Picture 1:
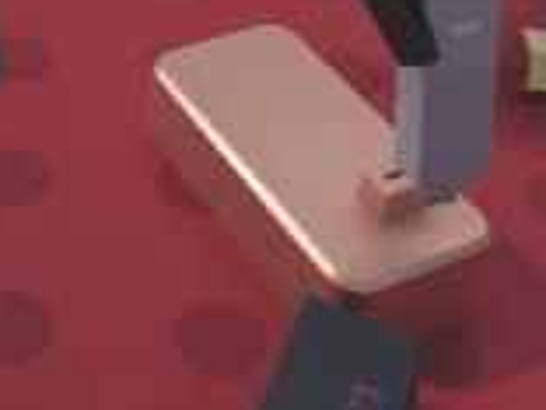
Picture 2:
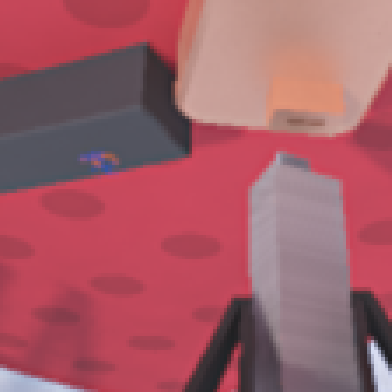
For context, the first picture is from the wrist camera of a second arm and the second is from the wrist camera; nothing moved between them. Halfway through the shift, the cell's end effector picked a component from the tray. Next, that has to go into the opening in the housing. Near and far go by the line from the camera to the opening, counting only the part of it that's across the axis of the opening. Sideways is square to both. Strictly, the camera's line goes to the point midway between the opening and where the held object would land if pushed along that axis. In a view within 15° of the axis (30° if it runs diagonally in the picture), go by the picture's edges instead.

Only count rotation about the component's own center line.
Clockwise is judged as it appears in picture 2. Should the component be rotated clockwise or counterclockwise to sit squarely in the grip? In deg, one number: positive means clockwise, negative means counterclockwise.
-30.7
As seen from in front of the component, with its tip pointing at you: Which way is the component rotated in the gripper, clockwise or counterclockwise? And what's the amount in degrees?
counterclockwise, 30.7°
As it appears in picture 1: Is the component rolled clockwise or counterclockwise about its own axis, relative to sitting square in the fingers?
clockwise
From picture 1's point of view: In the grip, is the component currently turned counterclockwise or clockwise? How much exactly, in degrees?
clockwise, 30.7°
